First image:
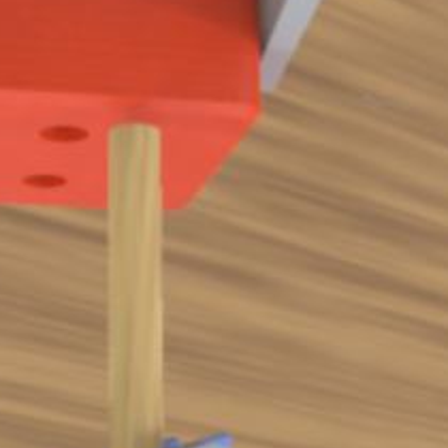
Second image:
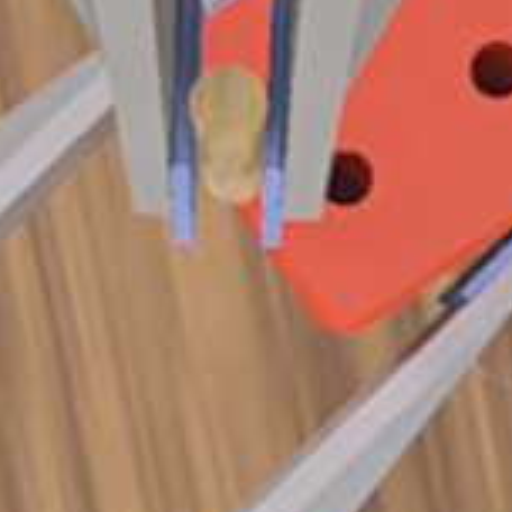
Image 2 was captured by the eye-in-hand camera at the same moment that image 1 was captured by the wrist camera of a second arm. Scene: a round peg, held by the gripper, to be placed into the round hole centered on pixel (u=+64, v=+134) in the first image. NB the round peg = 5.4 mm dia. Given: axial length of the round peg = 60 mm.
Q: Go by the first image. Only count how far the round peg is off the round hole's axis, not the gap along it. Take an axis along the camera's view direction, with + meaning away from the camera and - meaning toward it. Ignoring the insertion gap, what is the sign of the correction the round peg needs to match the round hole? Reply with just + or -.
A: +
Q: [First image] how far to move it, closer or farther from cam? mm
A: farther, 8 mm
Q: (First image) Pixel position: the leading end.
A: (134, 132)
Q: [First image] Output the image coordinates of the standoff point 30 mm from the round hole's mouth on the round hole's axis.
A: (61, 401)
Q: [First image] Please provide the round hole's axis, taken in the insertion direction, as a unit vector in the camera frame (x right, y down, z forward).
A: [0.01, -0.98, 0.21]
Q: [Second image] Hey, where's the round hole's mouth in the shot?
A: (345, 178)
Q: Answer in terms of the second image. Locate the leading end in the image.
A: (234, 175)
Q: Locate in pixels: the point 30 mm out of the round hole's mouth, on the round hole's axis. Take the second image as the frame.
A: (359, 152)
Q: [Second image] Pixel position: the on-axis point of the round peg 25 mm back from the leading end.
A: (232, 151)
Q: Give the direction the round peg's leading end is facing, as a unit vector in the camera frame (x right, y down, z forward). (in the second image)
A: [0.04, -0.09, 1.00]
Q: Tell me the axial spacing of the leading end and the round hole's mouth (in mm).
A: 2 mm
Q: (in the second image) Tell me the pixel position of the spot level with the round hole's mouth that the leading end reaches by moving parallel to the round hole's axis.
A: (235, 177)
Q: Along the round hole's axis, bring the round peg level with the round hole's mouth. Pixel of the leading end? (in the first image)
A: (134, 110)
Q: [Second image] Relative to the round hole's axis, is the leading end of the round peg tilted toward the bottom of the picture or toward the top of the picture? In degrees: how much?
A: down, 0.5 degrees
